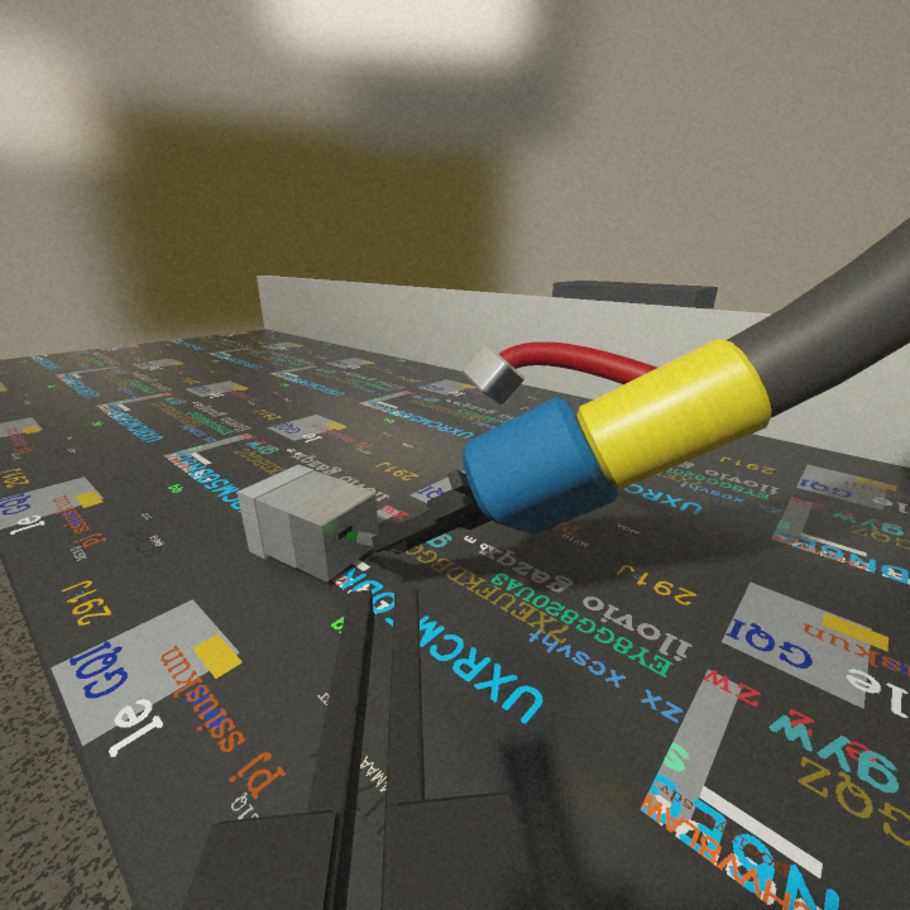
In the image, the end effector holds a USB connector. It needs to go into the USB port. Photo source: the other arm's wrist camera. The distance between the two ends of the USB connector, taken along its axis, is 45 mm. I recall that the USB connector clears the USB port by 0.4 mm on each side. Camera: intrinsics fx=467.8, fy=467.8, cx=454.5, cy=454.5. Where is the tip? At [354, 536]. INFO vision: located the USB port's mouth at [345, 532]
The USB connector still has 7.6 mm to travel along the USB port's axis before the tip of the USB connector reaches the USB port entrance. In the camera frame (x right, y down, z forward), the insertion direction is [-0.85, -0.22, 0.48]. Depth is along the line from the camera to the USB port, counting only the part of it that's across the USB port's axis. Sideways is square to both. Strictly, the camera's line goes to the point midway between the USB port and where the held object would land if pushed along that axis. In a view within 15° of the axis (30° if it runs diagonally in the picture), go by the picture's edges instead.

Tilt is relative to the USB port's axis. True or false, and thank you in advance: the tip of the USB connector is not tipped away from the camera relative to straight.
False
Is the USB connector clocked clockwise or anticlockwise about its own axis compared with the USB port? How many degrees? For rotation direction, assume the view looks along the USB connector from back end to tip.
Clockwise, 34°
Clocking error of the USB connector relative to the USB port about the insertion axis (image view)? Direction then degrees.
CW 34 deg
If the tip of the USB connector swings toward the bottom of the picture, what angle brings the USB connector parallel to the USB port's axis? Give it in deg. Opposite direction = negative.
-6
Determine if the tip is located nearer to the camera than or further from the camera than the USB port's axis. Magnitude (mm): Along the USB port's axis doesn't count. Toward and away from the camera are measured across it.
0 mm
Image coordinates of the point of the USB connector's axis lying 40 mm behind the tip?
[393, 545]
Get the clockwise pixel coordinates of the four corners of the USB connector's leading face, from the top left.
[347, 531], [361, 534], [360, 540], [346, 538]
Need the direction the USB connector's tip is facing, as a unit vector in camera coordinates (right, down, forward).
[-0.75, -0.02, 0.66]
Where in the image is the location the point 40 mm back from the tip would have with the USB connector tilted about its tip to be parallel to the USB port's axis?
[401, 555]
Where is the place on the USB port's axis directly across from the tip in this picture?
[354, 536]
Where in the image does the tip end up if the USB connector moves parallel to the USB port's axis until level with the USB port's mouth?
[345, 532]
